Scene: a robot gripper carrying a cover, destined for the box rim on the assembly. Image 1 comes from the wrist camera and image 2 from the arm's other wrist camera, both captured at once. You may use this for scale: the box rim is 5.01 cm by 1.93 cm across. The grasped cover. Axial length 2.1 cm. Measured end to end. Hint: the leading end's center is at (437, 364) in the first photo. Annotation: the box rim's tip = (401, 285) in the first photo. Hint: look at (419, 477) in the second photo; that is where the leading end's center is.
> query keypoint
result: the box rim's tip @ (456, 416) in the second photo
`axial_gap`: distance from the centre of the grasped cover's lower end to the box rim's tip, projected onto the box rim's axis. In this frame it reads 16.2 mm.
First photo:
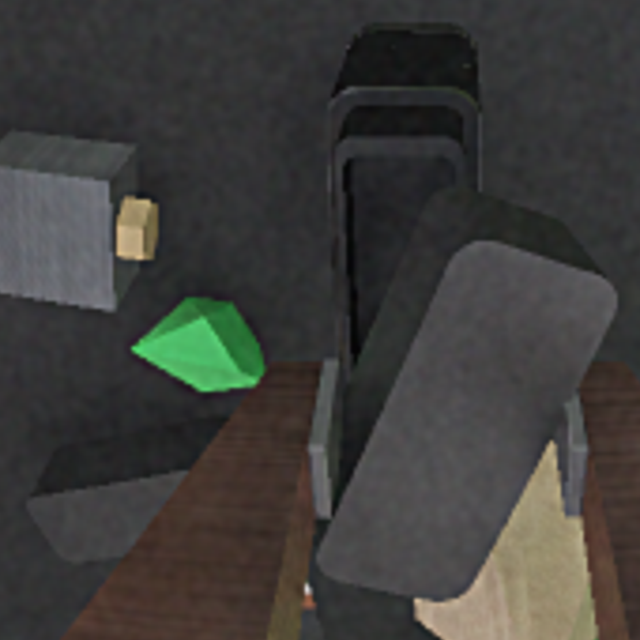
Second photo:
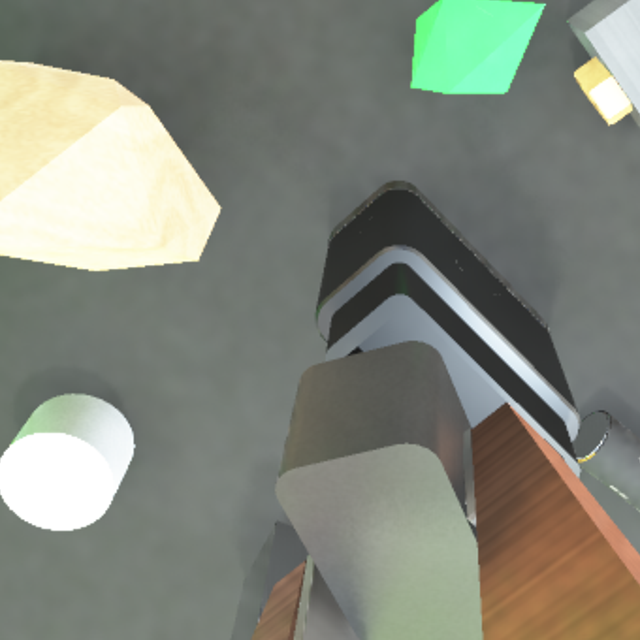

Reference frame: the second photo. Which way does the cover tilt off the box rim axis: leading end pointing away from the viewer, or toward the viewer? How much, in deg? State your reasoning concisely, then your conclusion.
Leading end at (419, 477)
20 mm back along its center line: (414, 586)
If it were straight, that would be at (423, 567)
The difference has a component of 20.3 px away from the viewer
At about 5.88 px/mm, that's 20.3 / 5.88 = 3.5 mm
Its tail end leans asin(3.5 / 20) = 10° that way, so its leading end points toward the viewer
Answer: 10° toward

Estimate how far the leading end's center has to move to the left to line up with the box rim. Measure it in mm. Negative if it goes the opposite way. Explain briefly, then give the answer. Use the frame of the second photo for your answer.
Leading end at (419, 477), box rim at (456, 416)
Gap along the axis ≈ 16.2 mm
Pushed straight on, it lands at (416, 421)
Its miss has a component of 39.6 px to the left
Scale that way ≈ 5.64 px/mm
Offset = 39.6 / 5.64 = 7.0 mm
Answer: -7.0

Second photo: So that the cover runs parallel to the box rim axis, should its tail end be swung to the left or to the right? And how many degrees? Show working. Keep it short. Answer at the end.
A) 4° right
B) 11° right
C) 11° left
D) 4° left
Leading end at (419, 477)
20 mm back along its center line: (414, 586)
If it were straight, that would be at (423, 567)
The difference has a component of 10.3 px to the left
At about 7.2 px/mm, that's 10.3 / 7.2 = 1.4 mm
Its tail end leans asin(1.4 / 20) = 4° that way, so its leading end points to the right
Answer: A

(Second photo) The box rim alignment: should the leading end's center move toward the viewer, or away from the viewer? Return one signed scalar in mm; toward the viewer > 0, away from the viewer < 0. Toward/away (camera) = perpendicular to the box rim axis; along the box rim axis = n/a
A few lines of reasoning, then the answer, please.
The second photo: leading end at (419, 477), box rim at (456, 416)
The first photo: leading end at (437, 364), box rim at (401, 285)
Let g be the gap along the axis, d the offset away from the second photo's camera, and s the offset to the right in the second photo
s ≈ -7.0 mm
In the second photo it looks 8.7 mm out along the axis: 0.54 g + 0.84 d + 0.03 s = 8.7
In the first photo it looks 11.1 mm out along the axis: 0.49 g - 0.73 d - 0.46 s = 11.1
Solving: g = 16.3 mm, d = 0.1 mm
Answer: 0.1

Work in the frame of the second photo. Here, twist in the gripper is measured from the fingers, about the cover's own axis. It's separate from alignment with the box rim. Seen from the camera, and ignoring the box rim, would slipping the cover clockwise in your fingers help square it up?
No

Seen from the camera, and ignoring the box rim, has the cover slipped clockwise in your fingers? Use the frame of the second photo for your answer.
Yes

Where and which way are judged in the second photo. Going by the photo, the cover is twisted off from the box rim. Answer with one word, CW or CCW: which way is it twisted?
CW
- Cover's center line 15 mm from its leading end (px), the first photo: (454, 417)
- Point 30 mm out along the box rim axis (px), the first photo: (391, 396)
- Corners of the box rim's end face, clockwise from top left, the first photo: (333, 136), (464, 137), (462, 413), (347, 412)
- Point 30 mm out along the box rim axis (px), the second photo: (470, 531)
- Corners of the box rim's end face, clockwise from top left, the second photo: (318, 357), (400, 287), (587, 472), (506, 533)
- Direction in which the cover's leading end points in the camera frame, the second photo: [0.04, -0.47, 0.88]
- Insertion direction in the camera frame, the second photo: [-0.02, -0.31, 0.95]
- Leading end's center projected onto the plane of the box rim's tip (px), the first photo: (438, 308)

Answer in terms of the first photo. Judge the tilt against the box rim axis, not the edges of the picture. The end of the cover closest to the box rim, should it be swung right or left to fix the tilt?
It should be swung right.

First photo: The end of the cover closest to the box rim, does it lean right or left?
It leans left.
